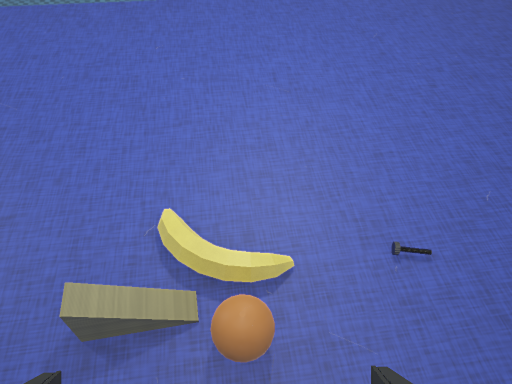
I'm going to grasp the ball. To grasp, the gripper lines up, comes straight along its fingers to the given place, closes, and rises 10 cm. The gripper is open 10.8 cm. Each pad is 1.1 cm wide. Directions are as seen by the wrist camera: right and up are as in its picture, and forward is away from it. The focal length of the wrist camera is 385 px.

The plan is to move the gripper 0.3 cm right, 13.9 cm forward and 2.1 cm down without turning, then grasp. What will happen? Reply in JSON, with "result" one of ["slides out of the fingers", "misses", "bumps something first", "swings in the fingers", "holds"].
{"result": "holds"}

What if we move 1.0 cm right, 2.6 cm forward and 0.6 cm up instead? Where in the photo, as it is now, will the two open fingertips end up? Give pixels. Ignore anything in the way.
(118, 339) and (377, 336)

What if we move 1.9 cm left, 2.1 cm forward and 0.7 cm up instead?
(41, 341) and (309, 337)

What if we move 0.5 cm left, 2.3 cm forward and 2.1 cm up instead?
(79, 305) and (343, 302)

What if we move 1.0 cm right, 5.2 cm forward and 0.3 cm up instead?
(136, 325) and (359, 322)

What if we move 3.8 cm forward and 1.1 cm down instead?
(105, 367) and (345, 363)
